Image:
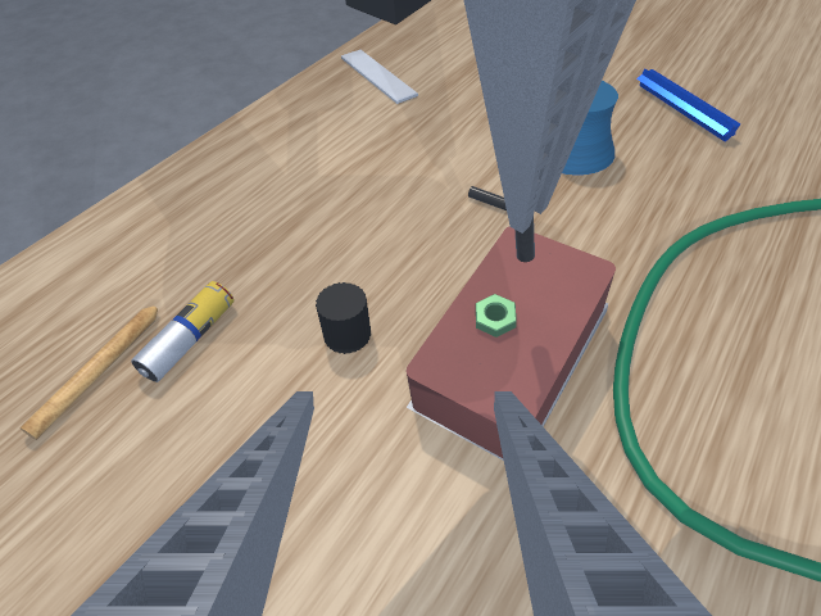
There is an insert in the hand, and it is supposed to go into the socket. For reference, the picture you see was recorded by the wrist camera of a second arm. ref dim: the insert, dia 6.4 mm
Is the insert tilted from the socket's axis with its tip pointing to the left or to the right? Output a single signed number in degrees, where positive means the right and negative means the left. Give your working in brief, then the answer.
Tip at (525, 255)
10 mm back along its center line: (524, 235)
If it were straight, that would be at (527, 236)
The difference has a component of 3.2 px to the left
At about 2.99 px/mm, that's 3.2 / 2.99 = 1.1 mm
Its rear end leans asin(1.1 / 10) = 6° that way, so its tip points to the right
Answer: 6
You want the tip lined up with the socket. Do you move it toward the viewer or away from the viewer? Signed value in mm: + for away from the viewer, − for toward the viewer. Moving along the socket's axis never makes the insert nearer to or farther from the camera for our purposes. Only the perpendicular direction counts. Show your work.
Tip at (525, 255), socket at (495, 311)
Gap along the axis ≈ 26.6 mm
Pushed straight in, it lands at (520, 300)
Its miss has a component of 13.3 px away from the viewer
Scale that way ≈ 2.09 px/mm
Offset = 13.3 / 2.09 = 6.4 mm
Answer: -6.4
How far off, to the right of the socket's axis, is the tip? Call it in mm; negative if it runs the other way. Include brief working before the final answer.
Tip at (525, 255), socket at (495, 311)
Gap along the axis ≈ 26.6 mm
Pushed straight in, it lands at (520, 300)
Its miss has a component of 23.9 px to the right
Scale that way ≈ 2.61 px/mm
Offset = 23.9 / 2.61 = 9.2 mm
Answer: 9.2
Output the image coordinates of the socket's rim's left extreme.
(485, 310)
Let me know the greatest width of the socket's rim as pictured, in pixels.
20 px
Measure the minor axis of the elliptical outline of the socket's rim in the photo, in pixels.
16 px
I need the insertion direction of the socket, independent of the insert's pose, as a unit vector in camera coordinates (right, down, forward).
[0.08, 0.60, 0.80]
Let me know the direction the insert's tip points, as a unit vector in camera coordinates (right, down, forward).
[0.18, 0.62, 0.76]
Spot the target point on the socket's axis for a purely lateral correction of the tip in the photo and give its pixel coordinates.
(498, 267)
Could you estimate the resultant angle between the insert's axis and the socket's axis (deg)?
6°
